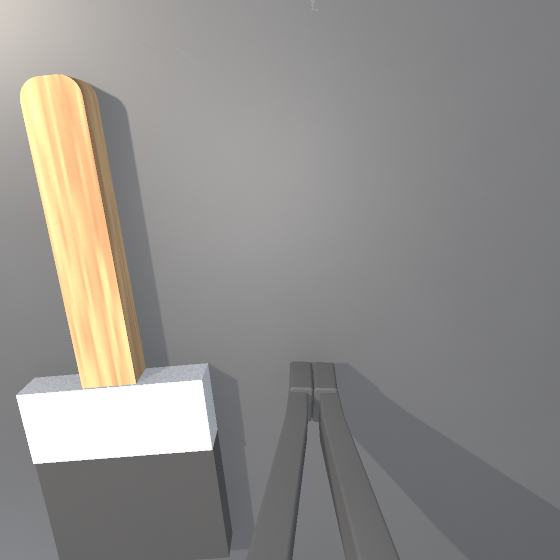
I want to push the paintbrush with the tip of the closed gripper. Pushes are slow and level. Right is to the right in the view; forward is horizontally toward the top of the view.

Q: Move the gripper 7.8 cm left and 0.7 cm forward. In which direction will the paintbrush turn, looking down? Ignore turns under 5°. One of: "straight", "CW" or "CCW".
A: CCW

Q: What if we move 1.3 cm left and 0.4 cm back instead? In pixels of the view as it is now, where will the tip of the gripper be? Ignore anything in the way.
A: [272, 387]

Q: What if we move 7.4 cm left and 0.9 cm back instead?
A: [97, 399]
